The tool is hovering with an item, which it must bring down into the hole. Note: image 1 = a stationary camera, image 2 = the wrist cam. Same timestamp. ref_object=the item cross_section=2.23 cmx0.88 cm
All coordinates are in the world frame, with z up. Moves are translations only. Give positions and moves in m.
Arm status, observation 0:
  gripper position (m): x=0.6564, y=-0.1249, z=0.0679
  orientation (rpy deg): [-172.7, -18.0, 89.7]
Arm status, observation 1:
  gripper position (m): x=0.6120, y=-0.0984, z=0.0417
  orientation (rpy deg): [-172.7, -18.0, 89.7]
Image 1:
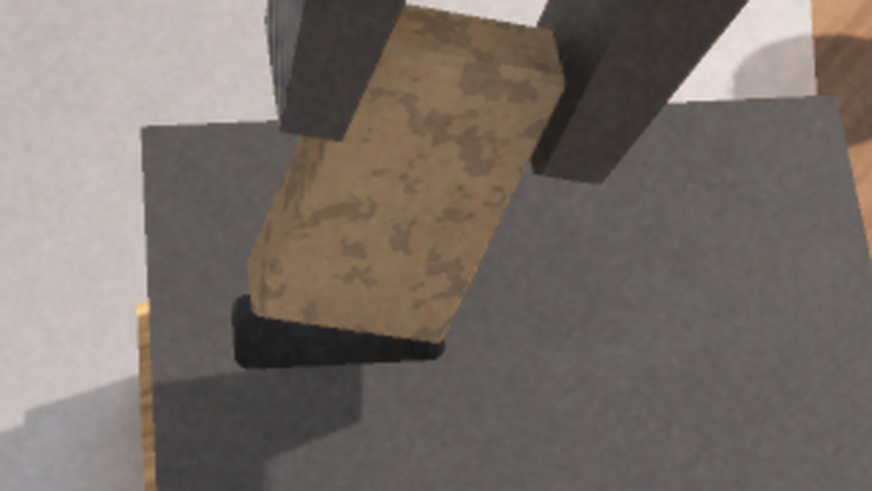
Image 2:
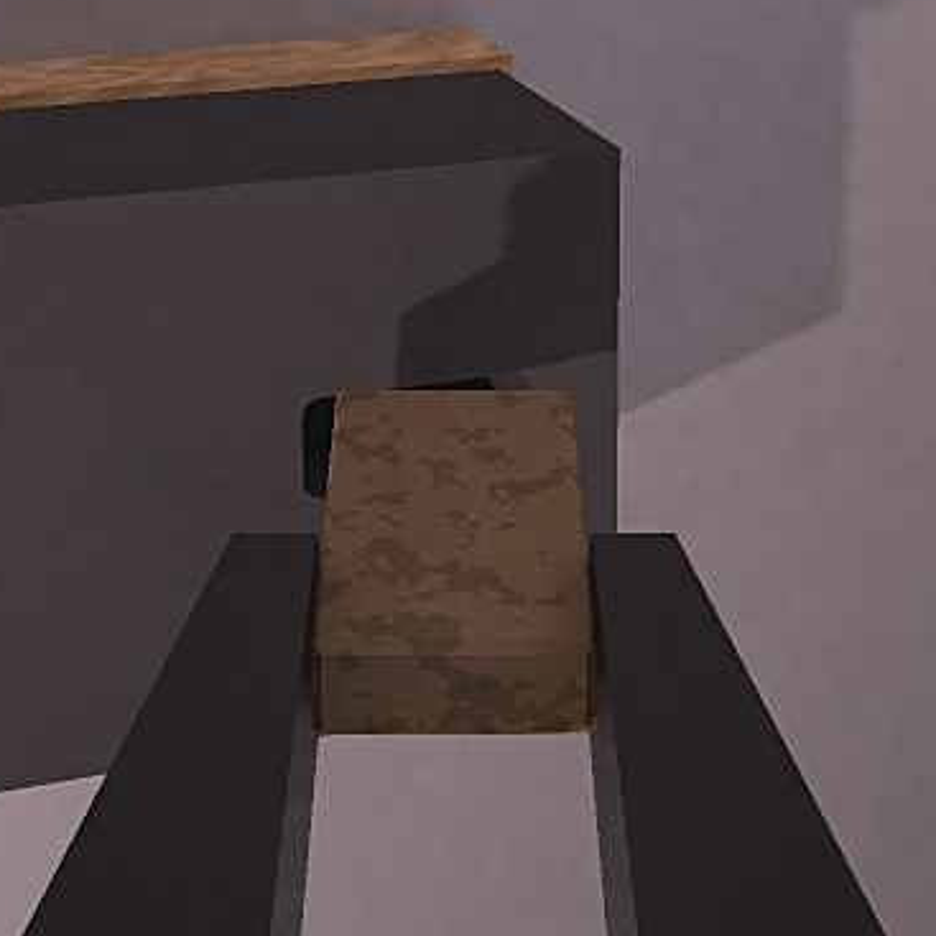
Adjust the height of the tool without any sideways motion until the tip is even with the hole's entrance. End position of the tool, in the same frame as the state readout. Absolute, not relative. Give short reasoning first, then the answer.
Now at x=0.6120, y=-0.0984, z=0.0417
Move by x=0.0000, y=0.0000, z=-0.0113
x: 0.6120 + 0.0000 = 0.6120
y: -0.0984 + 0.0000 = -0.0984
z: 0.0417 - 0.0113 = 0.0304
Answer: x=0.6120, y=-0.0984, z=0.0304
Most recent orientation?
[-172.7, -18.0, 89.7]
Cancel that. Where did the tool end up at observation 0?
x=0.6564, y=-0.1249, z=0.0679
